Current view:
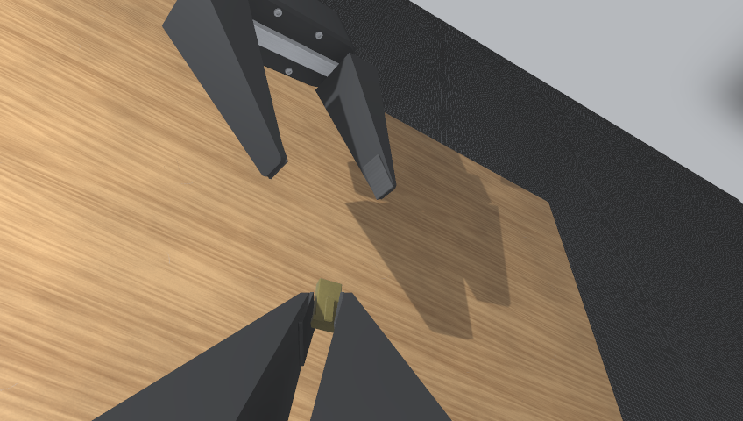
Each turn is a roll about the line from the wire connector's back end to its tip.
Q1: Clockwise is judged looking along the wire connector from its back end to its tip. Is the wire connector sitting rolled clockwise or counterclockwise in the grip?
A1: Clockwise
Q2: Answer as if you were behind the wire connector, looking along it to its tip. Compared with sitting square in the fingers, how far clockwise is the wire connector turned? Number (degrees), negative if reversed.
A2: +24
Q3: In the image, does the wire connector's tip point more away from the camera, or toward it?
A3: Away
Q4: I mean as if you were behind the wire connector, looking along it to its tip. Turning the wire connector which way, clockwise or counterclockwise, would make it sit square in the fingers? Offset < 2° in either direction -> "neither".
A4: Counterclockwise
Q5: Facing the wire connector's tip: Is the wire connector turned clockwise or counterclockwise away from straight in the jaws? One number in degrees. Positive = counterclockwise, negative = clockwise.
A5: +24
